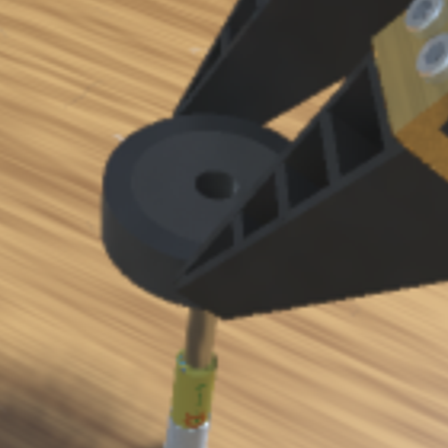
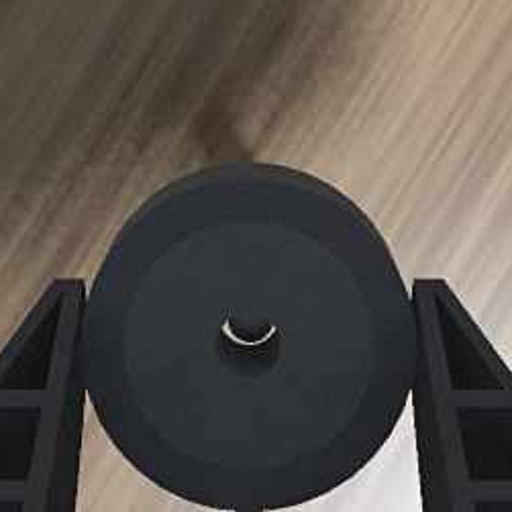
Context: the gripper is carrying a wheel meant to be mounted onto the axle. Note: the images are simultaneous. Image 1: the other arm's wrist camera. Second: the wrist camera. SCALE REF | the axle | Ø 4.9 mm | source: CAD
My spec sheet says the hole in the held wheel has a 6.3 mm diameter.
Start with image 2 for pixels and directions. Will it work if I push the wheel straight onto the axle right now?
Not yet. Move the wheel 1 mm further from the camera. Then guide it straight on.

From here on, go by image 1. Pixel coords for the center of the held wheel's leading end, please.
(209, 233)

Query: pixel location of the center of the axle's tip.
(213, 234)

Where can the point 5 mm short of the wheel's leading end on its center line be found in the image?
(212, 209)

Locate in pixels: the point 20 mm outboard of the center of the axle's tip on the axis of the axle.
(226, 131)

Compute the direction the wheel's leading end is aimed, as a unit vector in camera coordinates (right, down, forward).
[-0.08, 0.70, 0.71]

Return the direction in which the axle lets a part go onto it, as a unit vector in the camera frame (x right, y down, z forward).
[-0.07, 0.70, 0.71]

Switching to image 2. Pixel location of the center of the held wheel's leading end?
(248, 314)

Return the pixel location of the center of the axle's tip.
(250, 319)

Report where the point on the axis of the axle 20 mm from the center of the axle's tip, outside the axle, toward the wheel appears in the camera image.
(250, 387)

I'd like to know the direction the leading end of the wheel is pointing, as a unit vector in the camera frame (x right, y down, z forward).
[0.00, -0.02, 1.00]

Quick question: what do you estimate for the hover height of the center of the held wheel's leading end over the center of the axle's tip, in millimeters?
0 mm

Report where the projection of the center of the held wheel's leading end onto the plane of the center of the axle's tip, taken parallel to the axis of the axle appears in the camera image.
(248, 313)

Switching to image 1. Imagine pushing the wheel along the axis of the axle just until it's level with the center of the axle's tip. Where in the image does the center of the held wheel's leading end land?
(209, 235)
